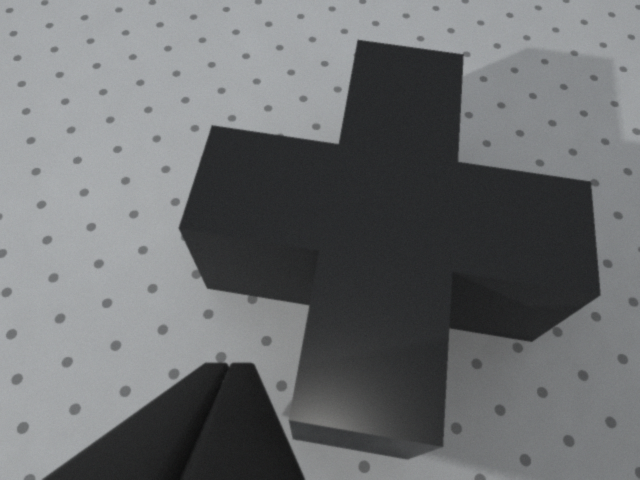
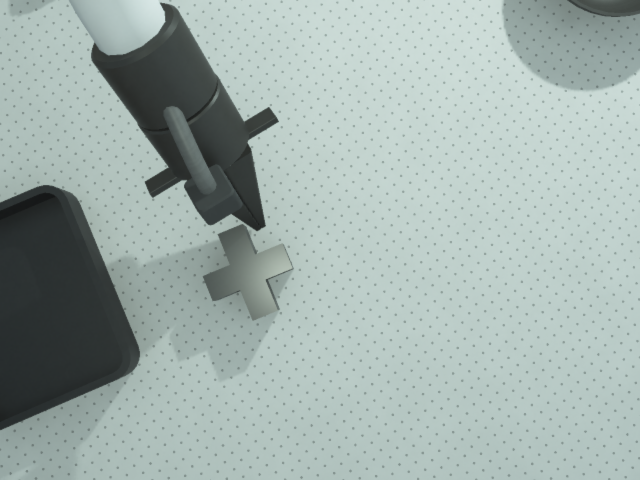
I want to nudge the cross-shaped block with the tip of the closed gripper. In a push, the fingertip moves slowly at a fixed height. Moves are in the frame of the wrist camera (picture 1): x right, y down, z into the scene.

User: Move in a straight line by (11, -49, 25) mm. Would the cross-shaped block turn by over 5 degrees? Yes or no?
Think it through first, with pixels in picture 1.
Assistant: The push goes from (231, 401) to (292, 168).
In picture 1, it goes mostly up.
The center of mass is at (381, 240). Projected to the push's height, it's at (379, 245).
The push's line passes left of the center of mass.
Pushing up, left of the center of mass, turns it clockwise.
Answer: Yes
